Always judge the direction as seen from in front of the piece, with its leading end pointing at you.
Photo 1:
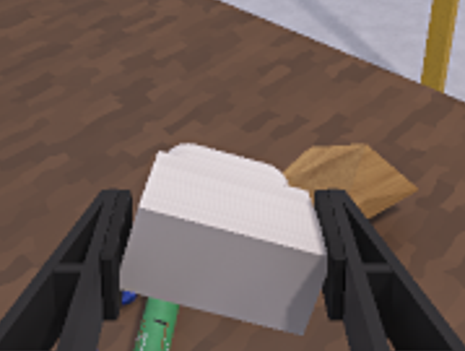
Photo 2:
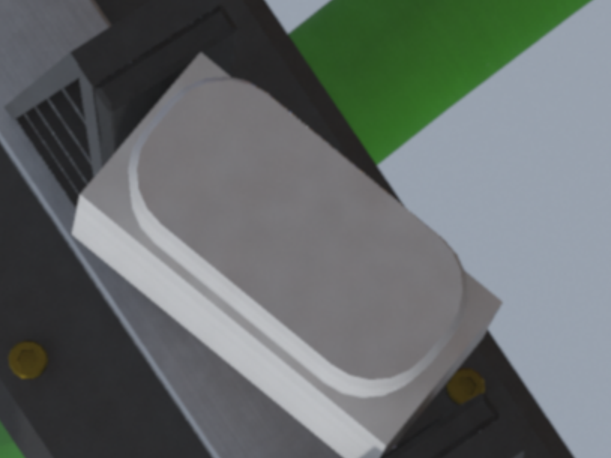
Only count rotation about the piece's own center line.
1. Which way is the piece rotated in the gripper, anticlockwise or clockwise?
Anticlockwise

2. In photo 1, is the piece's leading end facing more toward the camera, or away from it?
Away
